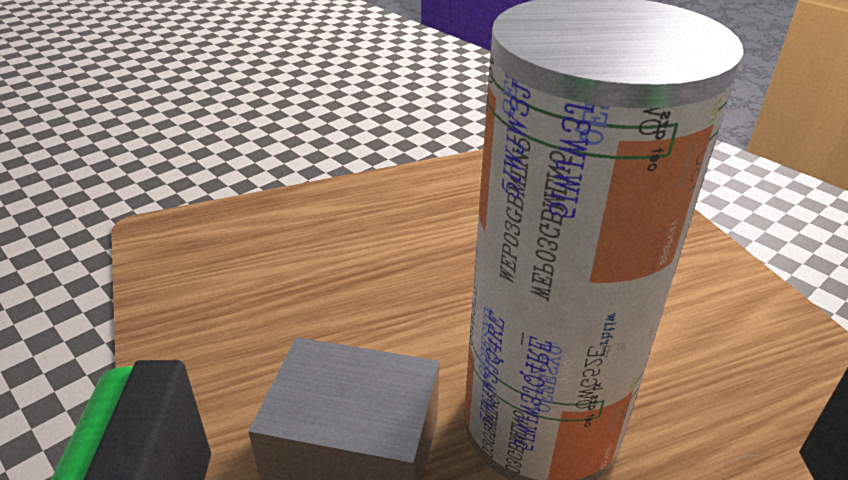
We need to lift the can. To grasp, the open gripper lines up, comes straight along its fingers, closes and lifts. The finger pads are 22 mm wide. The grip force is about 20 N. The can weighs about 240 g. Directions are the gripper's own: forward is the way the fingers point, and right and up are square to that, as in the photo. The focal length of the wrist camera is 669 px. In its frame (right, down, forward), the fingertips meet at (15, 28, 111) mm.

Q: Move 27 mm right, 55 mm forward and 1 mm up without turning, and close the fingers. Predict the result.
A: It slips out as the fingers close.
